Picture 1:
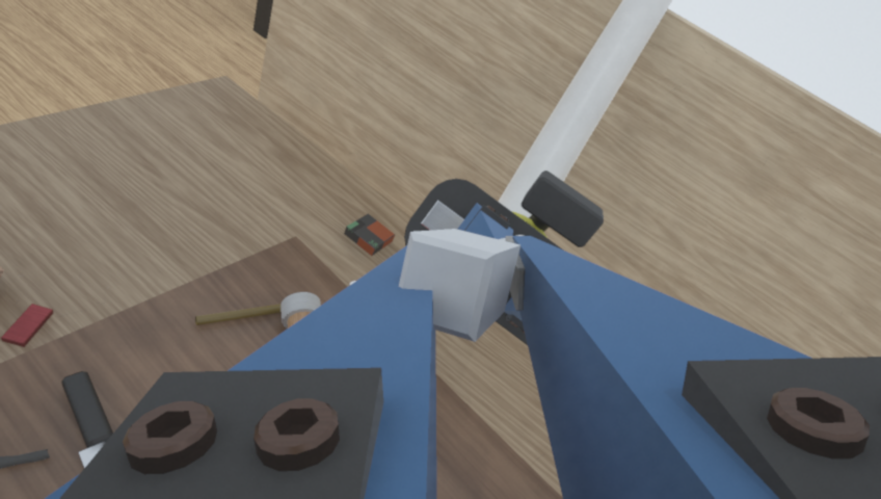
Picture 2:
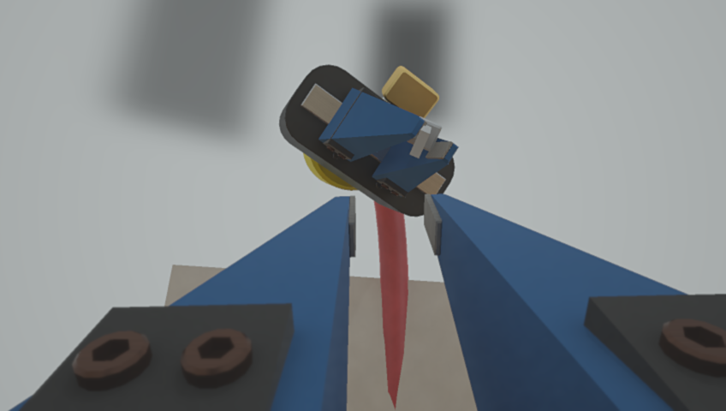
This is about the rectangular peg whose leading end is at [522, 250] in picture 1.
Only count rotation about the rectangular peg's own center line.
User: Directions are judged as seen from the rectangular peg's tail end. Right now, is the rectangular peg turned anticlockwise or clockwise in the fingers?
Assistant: clockwise
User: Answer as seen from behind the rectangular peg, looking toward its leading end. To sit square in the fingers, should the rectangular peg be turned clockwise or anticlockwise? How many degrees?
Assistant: 14° anticlockwise
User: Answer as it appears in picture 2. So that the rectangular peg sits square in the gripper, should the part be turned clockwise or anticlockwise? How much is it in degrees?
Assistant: 14° clockwise
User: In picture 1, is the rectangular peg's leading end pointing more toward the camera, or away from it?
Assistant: away
